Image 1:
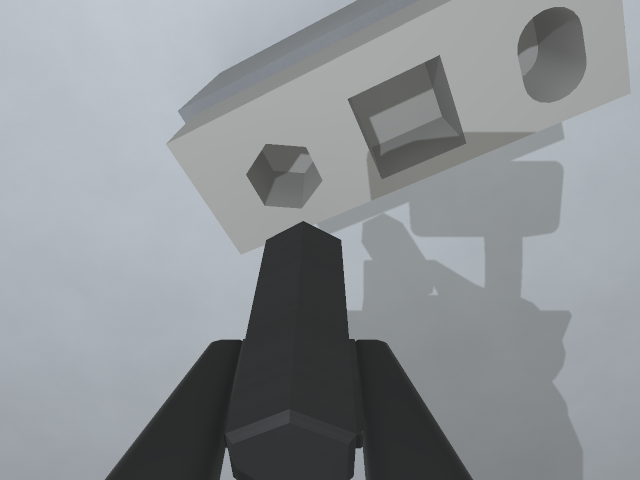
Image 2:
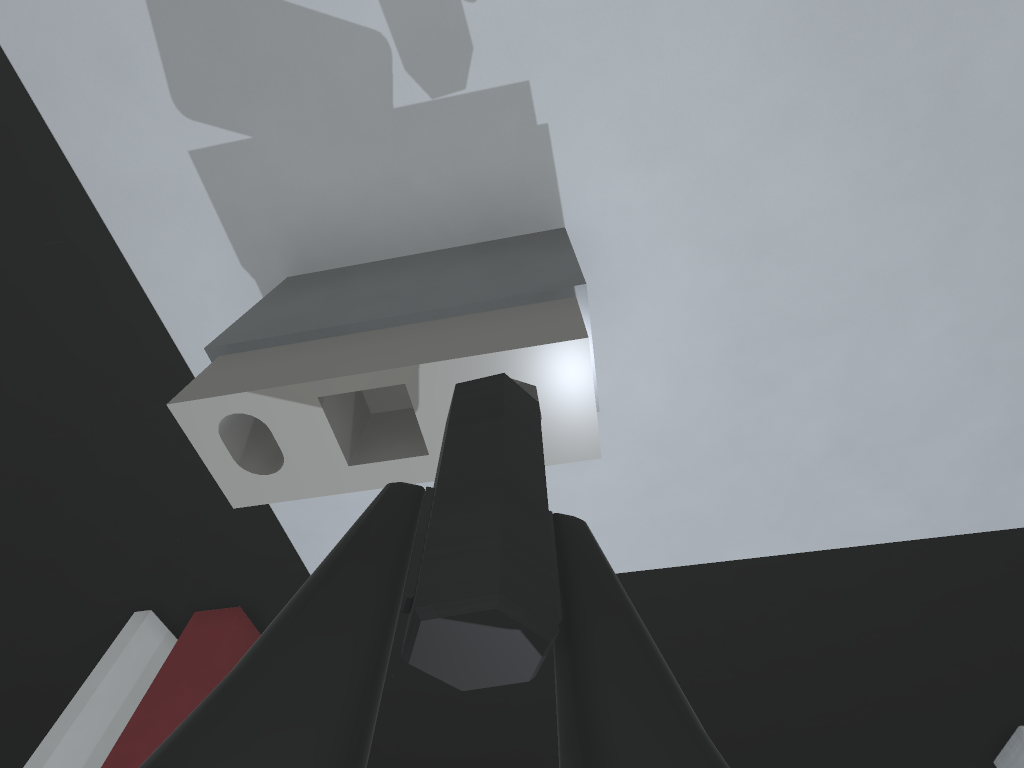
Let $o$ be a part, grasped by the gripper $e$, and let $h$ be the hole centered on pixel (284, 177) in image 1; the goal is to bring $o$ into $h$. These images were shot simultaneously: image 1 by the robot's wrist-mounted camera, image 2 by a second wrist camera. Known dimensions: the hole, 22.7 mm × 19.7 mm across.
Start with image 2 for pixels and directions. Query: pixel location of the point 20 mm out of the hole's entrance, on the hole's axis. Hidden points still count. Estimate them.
(504, 452)
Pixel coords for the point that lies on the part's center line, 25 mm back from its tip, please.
(487, 484)
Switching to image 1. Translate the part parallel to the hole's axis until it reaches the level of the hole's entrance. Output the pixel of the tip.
(306, 216)
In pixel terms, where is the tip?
(304, 255)
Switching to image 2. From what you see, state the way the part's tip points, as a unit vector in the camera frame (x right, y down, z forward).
[0.00, -0.52, 0.86]
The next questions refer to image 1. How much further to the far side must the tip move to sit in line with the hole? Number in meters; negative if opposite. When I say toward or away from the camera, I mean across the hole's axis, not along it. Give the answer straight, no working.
-0.012
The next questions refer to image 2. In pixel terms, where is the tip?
(492, 410)
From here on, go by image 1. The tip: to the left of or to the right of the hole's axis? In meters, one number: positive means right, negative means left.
0.008
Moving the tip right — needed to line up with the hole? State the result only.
no
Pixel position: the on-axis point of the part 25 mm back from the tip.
(300, 319)
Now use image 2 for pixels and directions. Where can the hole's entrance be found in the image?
(505, 408)
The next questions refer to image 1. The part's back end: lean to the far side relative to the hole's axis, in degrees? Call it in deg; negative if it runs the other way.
0
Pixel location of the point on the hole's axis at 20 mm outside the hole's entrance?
(278, 208)
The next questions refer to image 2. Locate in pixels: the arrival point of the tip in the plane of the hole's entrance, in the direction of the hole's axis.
(494, 364)
